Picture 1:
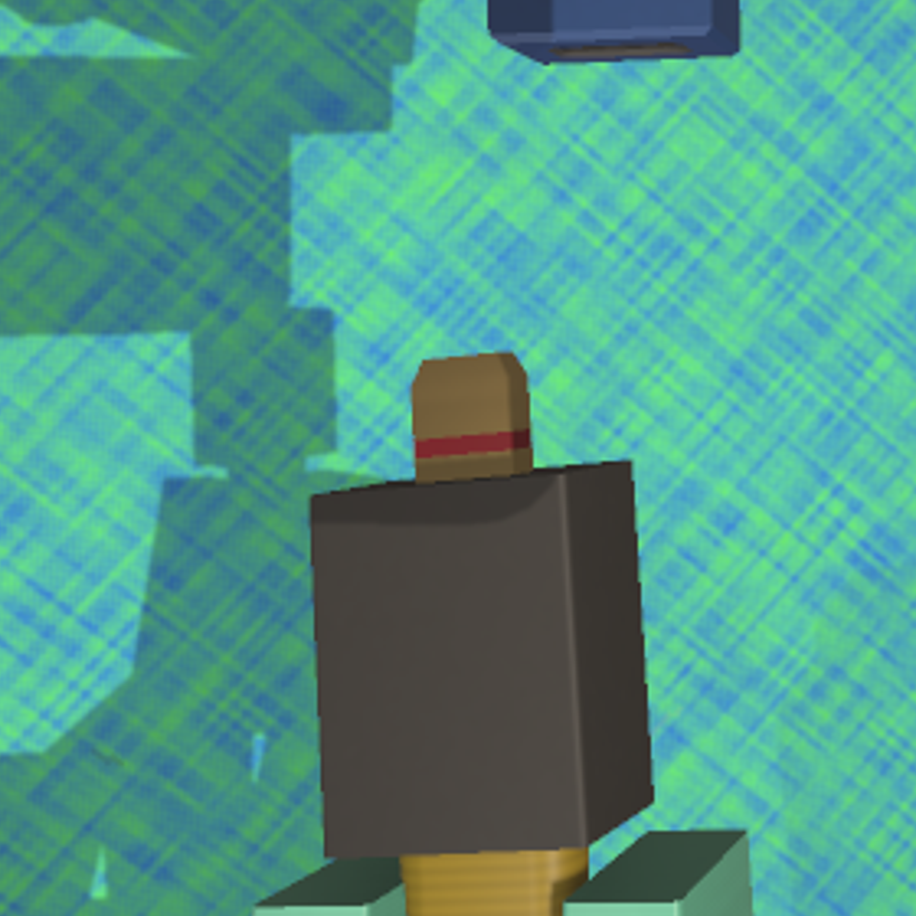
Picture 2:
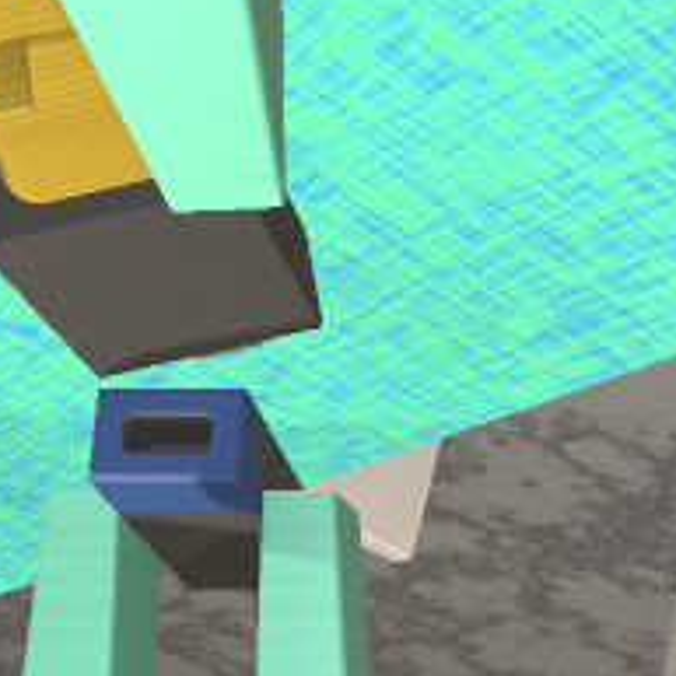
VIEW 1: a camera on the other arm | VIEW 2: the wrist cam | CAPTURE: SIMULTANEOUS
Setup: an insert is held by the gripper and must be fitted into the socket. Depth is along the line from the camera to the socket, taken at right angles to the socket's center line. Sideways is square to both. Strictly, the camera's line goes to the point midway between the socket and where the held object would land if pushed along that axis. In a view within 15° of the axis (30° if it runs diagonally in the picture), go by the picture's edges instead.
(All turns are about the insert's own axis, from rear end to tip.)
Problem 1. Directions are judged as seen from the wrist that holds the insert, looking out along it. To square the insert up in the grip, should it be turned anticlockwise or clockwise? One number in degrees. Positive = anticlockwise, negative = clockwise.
-9
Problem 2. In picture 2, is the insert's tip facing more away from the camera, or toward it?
away
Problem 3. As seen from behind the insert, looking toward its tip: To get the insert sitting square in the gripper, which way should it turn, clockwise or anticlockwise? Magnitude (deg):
clockwise, 9 deg
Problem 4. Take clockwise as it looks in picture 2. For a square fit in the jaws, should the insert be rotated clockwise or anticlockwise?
clockwise
